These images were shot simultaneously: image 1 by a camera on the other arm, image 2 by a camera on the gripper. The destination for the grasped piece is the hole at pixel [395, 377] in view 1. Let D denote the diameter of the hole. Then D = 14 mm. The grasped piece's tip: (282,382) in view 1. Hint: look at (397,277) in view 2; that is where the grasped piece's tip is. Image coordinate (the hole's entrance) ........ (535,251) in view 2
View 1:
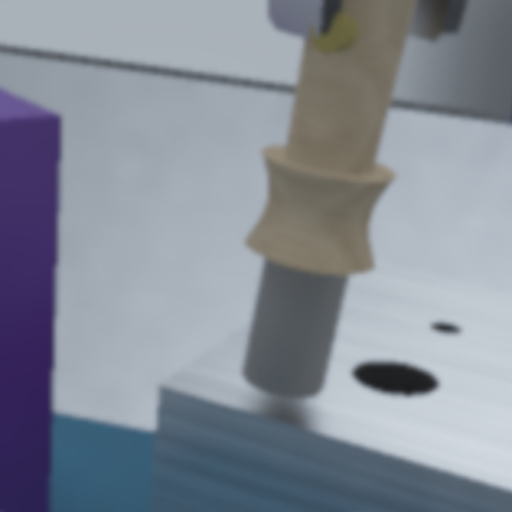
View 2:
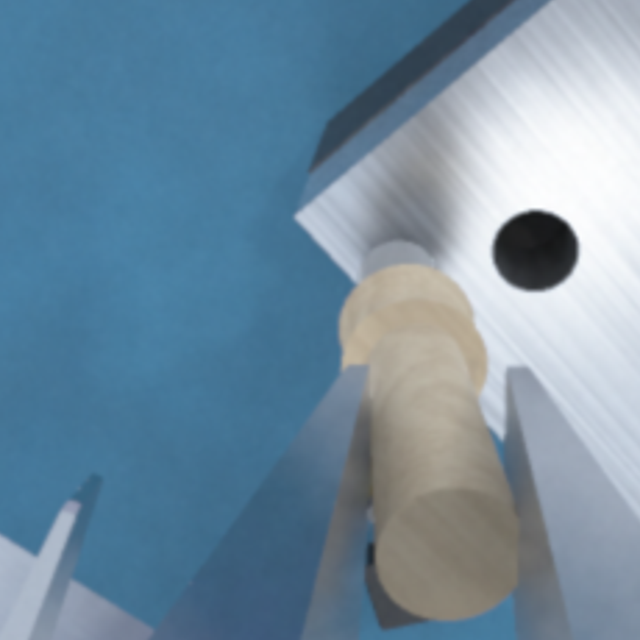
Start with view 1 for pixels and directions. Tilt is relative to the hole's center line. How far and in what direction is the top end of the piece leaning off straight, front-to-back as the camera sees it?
3.1° away from the camera
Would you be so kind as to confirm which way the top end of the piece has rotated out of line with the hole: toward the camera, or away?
Away
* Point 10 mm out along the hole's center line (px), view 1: (403,323)
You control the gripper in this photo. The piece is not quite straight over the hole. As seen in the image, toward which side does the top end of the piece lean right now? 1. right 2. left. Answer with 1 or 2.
1
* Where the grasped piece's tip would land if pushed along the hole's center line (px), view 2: (398,271)
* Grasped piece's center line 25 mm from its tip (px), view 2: (409,336)
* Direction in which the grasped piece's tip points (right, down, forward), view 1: [-0.15, 0.91, 0.38]
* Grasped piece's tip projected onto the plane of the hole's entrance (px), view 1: (280,400)
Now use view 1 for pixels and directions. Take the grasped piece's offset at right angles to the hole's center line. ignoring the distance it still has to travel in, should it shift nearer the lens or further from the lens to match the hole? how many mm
further from the lens, 15.0 mm
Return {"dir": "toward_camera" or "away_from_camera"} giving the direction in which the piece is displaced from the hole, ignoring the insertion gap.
{"dir": "toward_camera"}
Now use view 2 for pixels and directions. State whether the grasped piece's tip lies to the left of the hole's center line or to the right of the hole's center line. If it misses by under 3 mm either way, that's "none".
Left
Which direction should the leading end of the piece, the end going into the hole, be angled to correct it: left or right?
right
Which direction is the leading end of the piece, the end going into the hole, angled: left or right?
left
